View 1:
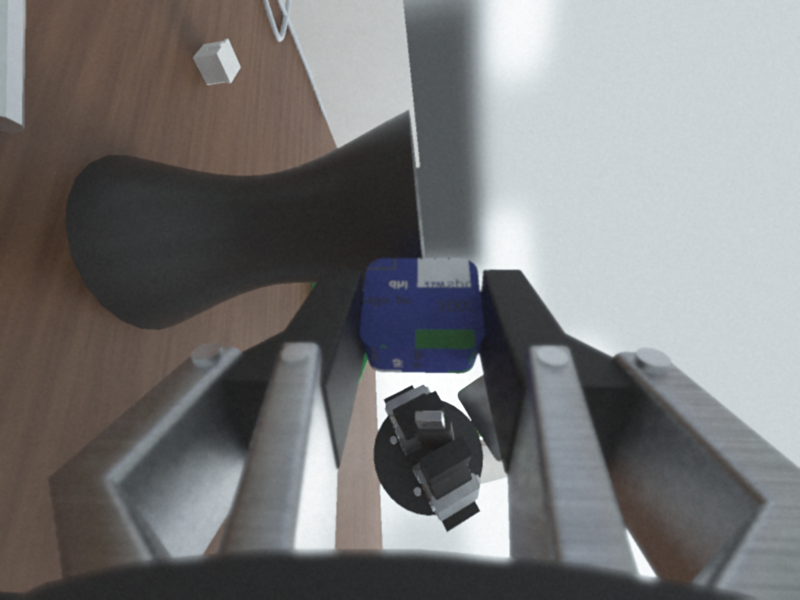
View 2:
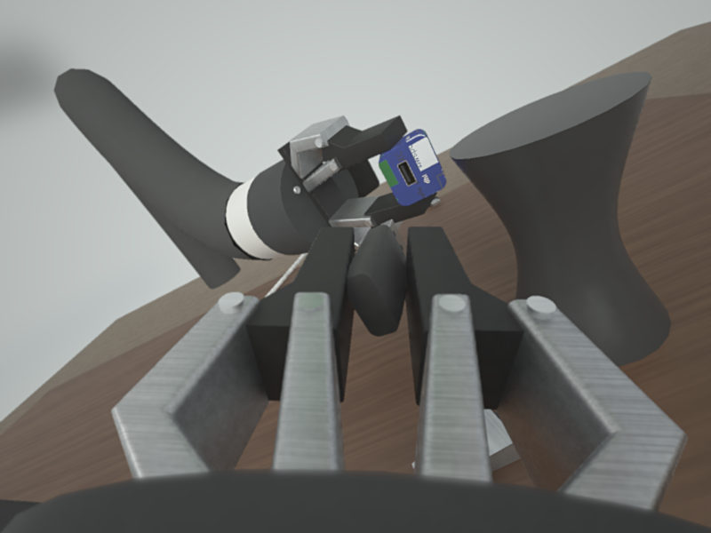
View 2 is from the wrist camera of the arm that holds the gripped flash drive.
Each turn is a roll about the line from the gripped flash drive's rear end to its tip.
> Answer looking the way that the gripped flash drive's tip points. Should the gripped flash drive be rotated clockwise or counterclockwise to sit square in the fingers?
clockwise
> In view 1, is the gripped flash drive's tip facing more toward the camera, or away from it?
toward
